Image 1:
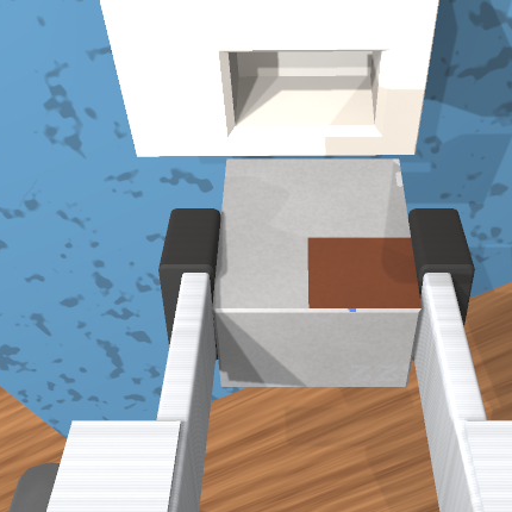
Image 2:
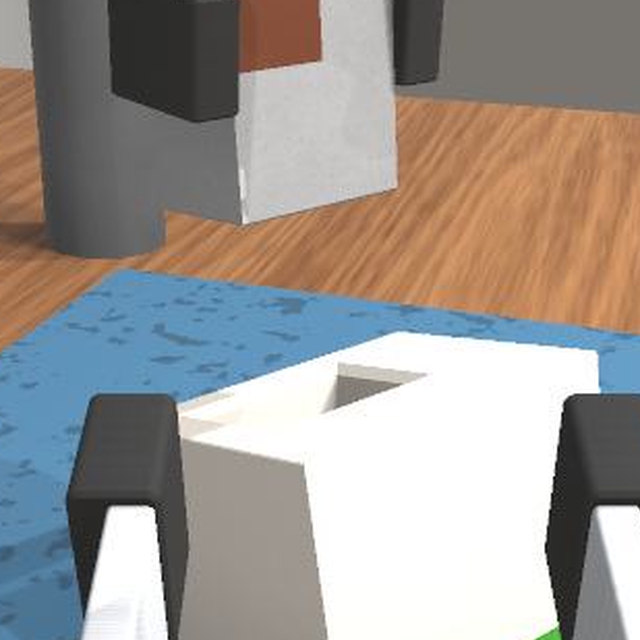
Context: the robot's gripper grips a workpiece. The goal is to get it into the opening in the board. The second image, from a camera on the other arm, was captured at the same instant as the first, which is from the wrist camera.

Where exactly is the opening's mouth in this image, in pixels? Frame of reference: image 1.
(304, 96)
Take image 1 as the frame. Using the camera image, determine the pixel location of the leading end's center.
(311, 199)
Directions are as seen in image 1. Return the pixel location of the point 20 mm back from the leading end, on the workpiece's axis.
(313, 265)
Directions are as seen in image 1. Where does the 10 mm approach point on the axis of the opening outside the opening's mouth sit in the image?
(305, 124)
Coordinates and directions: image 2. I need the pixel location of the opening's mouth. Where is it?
(306, 394)
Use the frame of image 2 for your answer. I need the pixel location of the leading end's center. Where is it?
(281, 200)
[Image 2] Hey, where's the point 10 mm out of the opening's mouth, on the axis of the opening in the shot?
(299, 341)
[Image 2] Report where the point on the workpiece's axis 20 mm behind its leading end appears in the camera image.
(273, 81)
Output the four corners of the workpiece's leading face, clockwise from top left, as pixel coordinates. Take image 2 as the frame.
(166, 210), (313, 177), (393, 190), (243, 226)
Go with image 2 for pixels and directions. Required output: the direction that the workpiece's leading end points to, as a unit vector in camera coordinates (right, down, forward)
[0.05, 0.91, 0.42]
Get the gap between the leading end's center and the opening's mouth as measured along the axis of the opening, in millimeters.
36
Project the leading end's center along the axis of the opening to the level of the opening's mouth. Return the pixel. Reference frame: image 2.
(307, 397)
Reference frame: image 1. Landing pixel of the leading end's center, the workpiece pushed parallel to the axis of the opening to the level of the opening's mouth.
(310, 89)
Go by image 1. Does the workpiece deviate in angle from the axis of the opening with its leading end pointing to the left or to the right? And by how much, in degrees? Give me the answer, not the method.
0 degrees
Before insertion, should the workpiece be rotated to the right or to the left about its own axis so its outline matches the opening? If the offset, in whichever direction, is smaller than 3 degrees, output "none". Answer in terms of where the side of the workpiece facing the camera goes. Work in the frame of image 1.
none
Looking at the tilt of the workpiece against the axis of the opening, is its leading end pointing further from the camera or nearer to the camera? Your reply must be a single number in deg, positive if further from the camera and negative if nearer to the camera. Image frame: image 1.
7
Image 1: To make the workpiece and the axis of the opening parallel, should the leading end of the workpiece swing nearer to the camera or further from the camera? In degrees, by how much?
7 degrees nearer
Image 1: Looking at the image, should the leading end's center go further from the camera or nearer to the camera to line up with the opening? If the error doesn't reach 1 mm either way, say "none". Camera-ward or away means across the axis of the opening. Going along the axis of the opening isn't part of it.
further
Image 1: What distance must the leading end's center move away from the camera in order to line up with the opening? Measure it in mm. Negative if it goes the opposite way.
2
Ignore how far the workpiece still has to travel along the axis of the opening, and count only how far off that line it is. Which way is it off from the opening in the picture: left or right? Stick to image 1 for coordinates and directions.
Right
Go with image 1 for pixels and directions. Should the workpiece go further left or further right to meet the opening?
left
